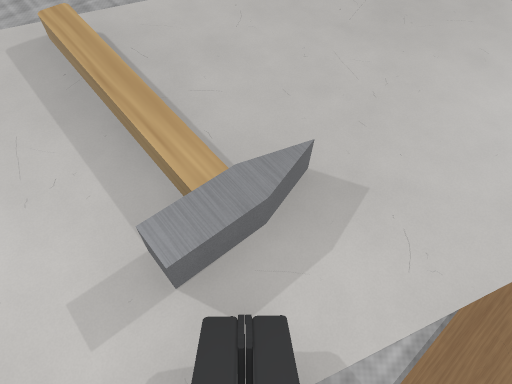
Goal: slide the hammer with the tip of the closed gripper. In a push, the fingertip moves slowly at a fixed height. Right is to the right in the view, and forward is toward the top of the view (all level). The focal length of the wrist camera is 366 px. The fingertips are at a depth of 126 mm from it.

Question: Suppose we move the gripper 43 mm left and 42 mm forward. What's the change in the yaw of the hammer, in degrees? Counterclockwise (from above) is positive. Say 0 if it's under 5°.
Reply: -38
